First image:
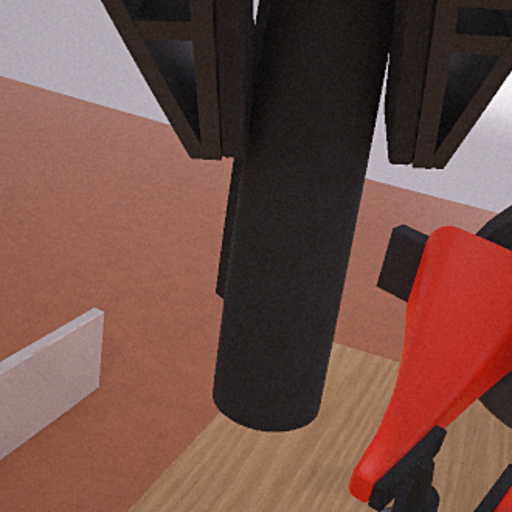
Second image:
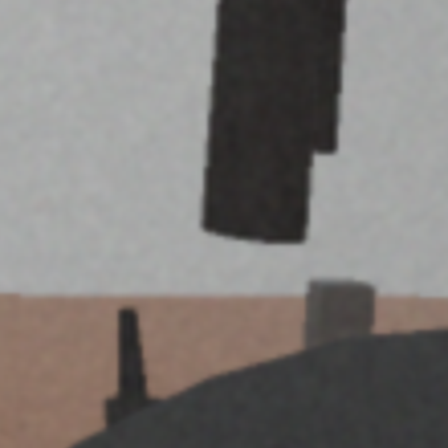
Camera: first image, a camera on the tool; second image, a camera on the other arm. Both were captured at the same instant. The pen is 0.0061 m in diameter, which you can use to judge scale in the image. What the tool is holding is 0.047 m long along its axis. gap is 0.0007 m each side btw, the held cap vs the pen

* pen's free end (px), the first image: [426, 463]
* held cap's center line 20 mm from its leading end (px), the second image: [266, 50]
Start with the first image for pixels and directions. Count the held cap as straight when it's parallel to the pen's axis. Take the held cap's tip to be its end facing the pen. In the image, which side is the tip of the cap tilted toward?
Left
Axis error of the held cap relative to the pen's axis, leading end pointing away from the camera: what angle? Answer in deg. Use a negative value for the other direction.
-19
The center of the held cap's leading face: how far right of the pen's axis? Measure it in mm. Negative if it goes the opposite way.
-18
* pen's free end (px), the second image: [127, 309]
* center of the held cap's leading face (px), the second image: [253, 235]
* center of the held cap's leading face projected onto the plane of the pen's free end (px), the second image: [261, 321]
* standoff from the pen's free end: 9 mm
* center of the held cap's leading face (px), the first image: [265, 401]
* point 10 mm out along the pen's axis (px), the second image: [121, 208]
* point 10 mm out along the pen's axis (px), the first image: [439, 413]
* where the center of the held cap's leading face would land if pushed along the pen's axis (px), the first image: [267, 447]
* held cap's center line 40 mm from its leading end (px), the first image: [330, 20]
